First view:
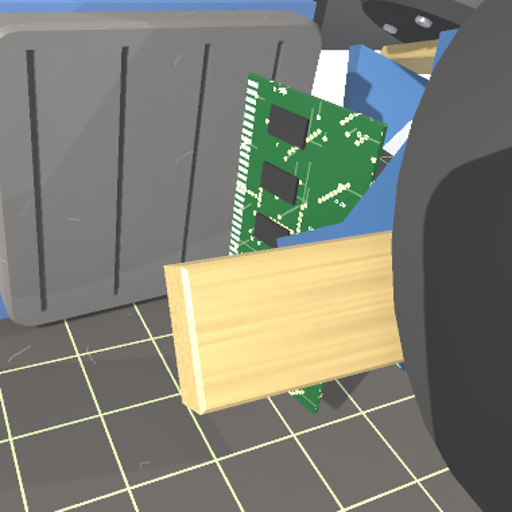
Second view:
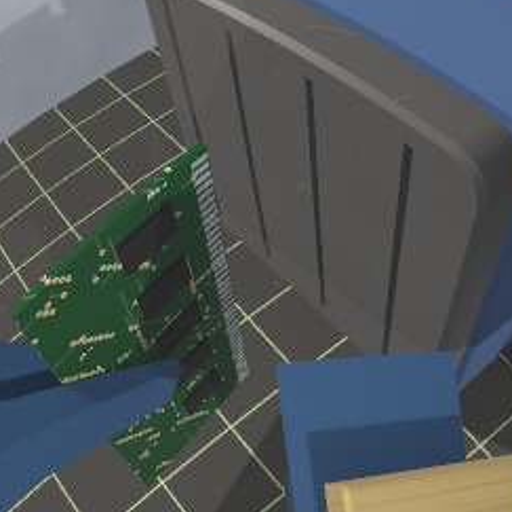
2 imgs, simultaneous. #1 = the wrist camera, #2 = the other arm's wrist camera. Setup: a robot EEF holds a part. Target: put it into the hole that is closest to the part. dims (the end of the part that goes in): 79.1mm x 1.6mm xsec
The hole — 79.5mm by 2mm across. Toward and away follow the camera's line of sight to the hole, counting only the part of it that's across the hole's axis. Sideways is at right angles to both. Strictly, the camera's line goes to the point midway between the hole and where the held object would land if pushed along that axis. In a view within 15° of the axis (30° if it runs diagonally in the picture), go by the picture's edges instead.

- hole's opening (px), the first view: [193, 177]
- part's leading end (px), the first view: [233, 218]
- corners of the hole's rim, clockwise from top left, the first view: [204, 49], [211, 48], [184, 276], [179, 278]
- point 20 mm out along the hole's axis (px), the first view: [225, 210]
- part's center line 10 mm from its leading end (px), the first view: [258, 234]
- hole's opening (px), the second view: [317, 217]
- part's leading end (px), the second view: [229, 283]
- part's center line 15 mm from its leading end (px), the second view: [180, 332]
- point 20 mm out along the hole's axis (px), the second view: [247, 270]
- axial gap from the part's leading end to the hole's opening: 24.8 mm
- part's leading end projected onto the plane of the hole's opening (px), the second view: [317, 217]
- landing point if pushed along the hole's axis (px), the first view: [193, 177]
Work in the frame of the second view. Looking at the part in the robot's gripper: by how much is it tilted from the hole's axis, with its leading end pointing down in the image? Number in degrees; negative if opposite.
-6
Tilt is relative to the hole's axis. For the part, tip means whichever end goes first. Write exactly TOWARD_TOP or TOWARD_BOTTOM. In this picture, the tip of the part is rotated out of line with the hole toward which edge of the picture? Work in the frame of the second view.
TOWARD_TOP
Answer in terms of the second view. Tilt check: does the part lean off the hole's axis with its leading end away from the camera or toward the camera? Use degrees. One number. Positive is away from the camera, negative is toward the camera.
9
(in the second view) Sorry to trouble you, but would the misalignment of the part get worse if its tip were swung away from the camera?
Yes
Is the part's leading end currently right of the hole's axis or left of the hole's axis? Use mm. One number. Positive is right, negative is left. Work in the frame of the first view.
0.0
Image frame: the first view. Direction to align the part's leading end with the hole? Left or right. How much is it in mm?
0.0 mm
